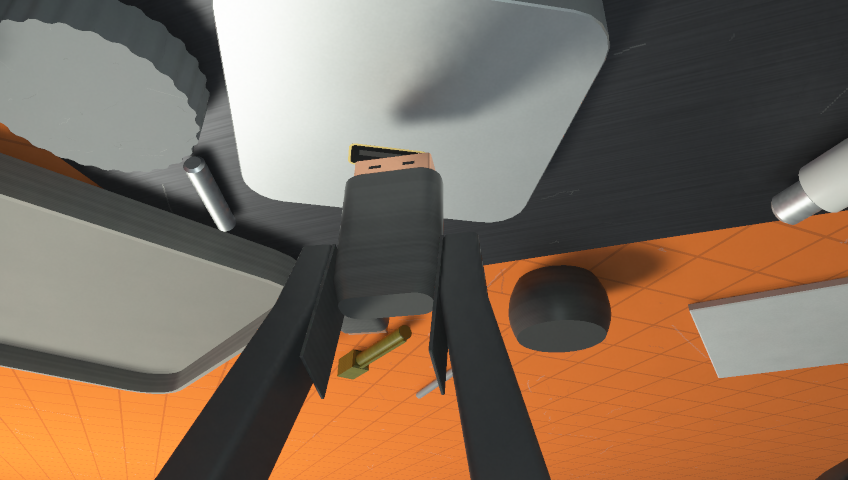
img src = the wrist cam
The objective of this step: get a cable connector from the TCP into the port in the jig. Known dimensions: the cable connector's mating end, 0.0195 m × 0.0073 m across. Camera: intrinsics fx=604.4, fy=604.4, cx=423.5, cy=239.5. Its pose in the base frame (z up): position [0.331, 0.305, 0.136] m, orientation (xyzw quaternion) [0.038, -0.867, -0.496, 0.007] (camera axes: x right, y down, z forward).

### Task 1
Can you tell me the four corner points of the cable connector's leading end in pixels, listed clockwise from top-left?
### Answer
(354, 161), (430, 151), (435, 171), (362, 180)
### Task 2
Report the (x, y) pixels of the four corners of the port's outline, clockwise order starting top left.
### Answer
(351, 144), (425, 153), (421, 170), (350, 162)
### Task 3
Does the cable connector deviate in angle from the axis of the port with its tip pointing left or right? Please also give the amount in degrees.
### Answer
0°
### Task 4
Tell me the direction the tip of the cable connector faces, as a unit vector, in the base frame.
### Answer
[0.00, 0.09, -1.00]
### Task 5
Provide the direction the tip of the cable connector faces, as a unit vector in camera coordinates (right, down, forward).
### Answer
[0.02, -0.81, 0.58]
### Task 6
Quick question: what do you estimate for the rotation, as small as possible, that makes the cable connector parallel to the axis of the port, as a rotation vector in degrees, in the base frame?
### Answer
[-5, 0, 0]
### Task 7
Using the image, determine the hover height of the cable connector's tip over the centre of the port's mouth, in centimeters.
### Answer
1.0
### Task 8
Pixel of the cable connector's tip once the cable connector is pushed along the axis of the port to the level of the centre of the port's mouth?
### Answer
(397, 134)
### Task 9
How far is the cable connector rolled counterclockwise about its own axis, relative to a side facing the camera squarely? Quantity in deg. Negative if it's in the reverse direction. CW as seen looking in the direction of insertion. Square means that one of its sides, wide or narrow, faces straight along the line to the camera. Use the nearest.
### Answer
16
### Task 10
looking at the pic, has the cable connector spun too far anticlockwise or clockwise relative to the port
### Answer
anticlockwise
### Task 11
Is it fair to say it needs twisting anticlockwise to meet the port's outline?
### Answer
No
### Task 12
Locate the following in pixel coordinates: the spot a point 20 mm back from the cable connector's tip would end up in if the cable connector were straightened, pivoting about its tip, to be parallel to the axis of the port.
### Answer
(391, 233)
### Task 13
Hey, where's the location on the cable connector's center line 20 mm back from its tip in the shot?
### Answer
(391, 229)
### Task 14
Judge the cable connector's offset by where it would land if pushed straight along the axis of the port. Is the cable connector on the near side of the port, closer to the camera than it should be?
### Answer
Yes
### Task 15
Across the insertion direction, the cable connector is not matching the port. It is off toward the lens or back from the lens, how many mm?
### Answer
Toward the lens, 10 mm.
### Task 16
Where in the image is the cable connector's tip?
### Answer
(395, 166)
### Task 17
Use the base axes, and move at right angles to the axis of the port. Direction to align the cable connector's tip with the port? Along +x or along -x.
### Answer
+x
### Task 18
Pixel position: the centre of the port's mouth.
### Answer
(387, 157)
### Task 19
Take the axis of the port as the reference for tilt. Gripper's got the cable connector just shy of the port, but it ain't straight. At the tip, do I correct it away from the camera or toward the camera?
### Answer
Toward
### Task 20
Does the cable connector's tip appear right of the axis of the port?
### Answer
yes
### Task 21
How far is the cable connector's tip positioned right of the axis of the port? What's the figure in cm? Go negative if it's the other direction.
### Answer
0.2
